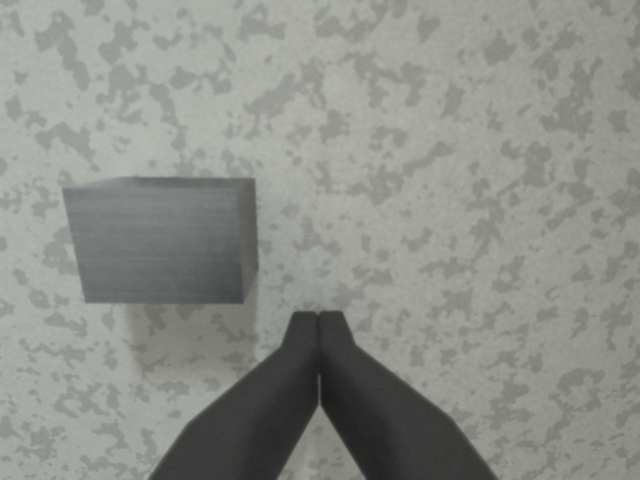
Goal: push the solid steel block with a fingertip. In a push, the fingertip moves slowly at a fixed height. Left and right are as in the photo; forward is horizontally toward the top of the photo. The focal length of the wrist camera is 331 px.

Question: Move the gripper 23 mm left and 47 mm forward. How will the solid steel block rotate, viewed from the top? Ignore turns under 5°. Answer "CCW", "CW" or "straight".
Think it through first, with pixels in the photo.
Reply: The push goes from (318, 341) to (233, 188).
In the photo, it goes mostly up.
The center of mass is at (177, 235). Projected to the push's height, it's at (186, 229).
The push's line passes right of the center of mass.
Pushing up, right of the center of mass, turns it counterclockwise.
Answer: CCW

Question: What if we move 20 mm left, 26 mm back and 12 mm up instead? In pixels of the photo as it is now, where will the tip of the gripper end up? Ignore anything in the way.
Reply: (250, 443)

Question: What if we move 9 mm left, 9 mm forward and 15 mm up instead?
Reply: (283, 345)

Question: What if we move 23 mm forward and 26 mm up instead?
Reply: (319, 319)
